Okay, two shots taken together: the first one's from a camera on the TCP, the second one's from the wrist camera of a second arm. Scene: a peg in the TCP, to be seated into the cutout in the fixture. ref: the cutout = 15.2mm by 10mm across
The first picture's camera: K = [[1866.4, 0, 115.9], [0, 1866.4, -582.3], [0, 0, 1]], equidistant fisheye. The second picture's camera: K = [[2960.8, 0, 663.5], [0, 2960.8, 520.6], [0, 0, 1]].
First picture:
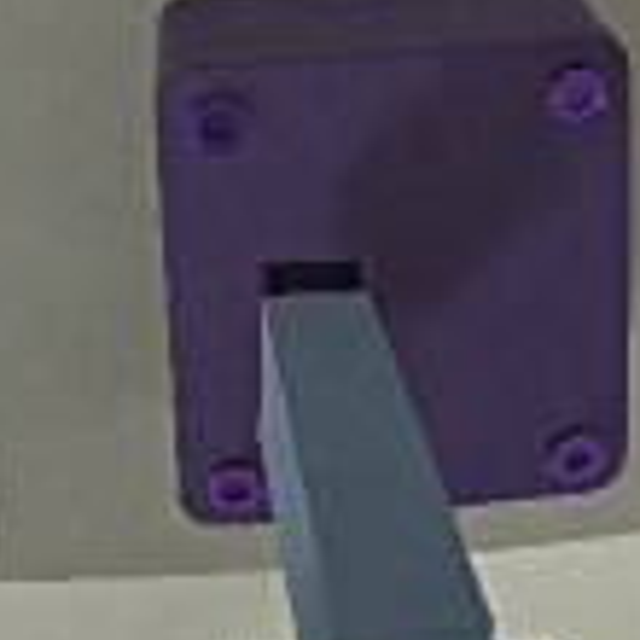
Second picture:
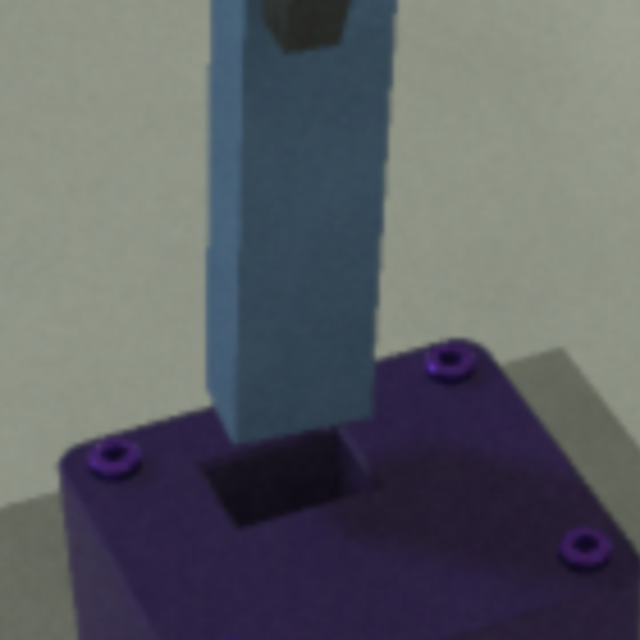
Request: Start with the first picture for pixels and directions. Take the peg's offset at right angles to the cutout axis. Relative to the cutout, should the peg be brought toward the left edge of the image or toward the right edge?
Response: It should be brought toward the right edge.
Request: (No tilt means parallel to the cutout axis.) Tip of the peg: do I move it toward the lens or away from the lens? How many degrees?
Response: Toward the lens, 3°
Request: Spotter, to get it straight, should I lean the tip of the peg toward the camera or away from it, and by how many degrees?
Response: Toward the camera, 3°
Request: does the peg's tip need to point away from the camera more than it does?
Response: no
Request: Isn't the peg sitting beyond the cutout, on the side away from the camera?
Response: No
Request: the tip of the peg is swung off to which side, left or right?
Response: left
